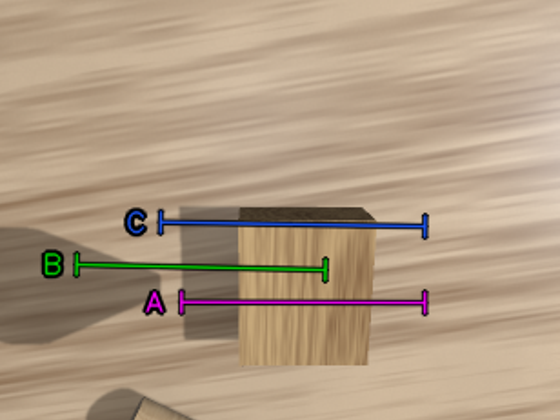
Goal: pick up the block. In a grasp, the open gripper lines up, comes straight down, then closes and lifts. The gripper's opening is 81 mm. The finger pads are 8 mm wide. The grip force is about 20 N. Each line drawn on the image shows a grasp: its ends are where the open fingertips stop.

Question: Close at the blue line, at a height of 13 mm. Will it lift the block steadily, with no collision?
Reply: Yes.
